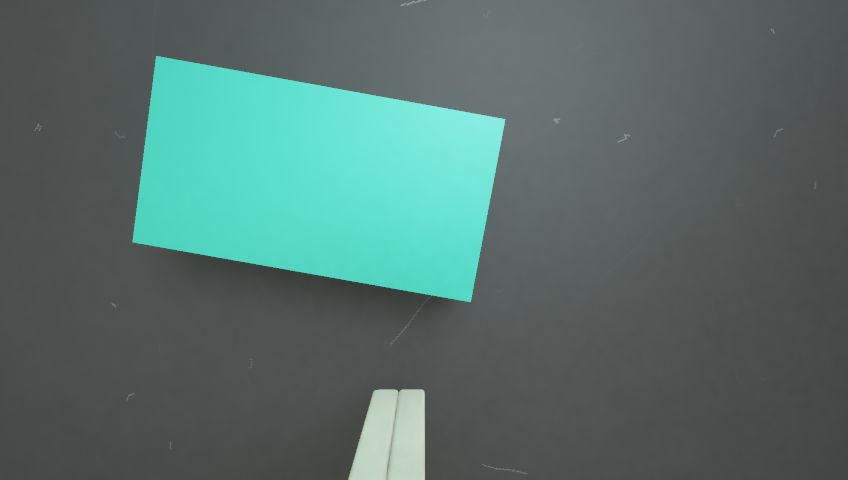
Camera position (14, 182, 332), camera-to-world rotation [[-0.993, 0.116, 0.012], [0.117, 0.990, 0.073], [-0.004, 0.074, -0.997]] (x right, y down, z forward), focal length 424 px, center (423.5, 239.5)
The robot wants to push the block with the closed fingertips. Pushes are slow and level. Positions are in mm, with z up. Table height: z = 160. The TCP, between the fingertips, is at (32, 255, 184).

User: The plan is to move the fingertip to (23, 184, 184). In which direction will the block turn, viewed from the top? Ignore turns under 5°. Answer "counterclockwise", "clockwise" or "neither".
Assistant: counterclockwise

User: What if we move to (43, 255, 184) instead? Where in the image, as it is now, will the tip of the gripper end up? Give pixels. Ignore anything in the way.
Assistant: (370, 420)
